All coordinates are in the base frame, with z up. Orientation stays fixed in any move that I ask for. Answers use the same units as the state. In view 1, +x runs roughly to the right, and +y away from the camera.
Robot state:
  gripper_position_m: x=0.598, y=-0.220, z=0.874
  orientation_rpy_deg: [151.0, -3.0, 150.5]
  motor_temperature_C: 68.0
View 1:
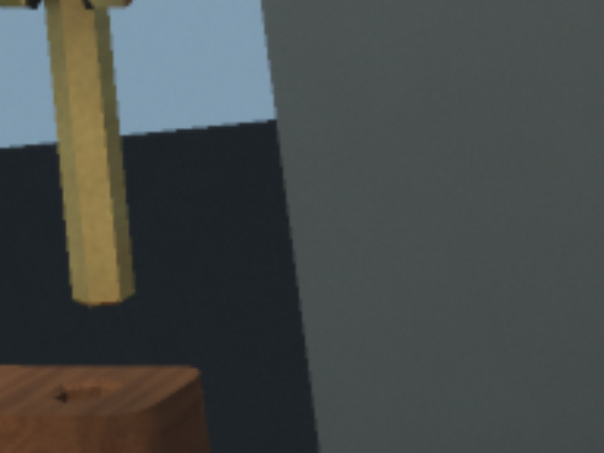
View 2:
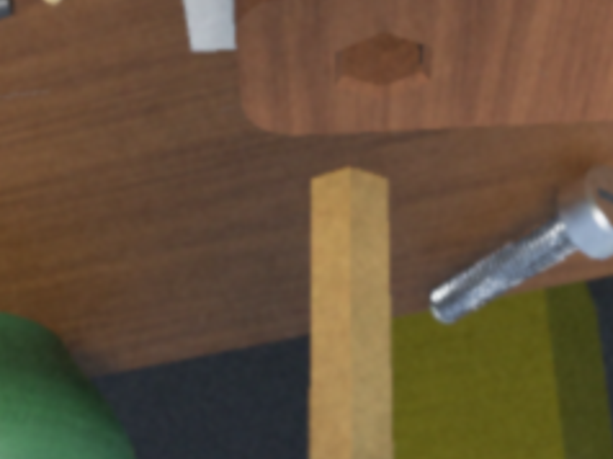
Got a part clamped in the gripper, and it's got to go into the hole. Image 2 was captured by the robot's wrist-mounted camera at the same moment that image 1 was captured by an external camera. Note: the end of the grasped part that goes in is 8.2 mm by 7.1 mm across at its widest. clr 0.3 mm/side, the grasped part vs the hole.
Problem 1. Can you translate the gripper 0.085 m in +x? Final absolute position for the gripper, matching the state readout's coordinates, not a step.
x=0.683, y=-0.220, z=0.874
